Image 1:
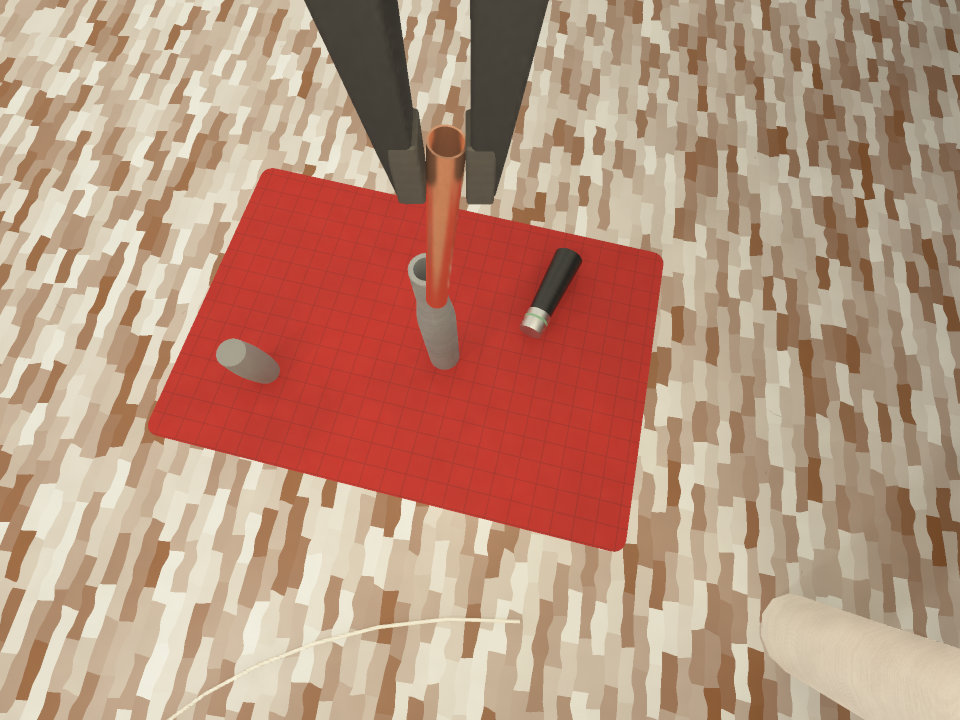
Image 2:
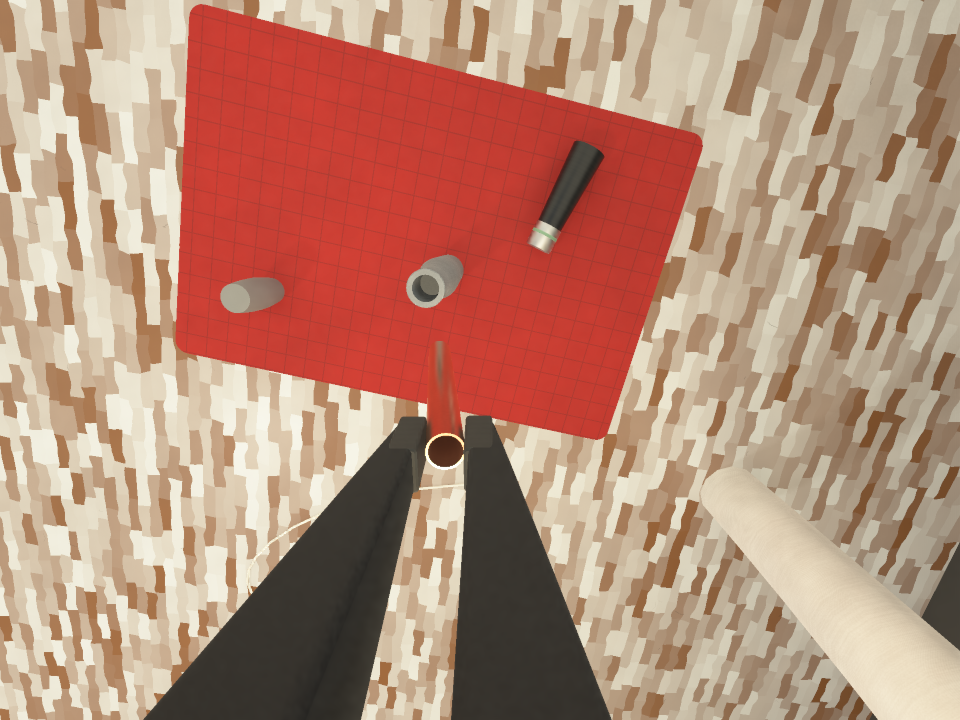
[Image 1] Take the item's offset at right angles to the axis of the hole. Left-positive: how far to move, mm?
2 mm
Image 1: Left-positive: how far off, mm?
-2 mm
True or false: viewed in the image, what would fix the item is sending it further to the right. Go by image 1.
False
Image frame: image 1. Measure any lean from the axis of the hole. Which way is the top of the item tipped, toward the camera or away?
toward
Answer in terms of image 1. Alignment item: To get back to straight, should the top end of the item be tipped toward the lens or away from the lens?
The top end should be tipped 2° away from the lens.
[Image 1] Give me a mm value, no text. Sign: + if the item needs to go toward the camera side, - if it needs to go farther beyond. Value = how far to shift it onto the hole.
-27
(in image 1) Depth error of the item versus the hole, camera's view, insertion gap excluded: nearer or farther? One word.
nearer
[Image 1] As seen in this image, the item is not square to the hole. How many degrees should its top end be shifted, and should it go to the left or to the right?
6 degrees, to the left
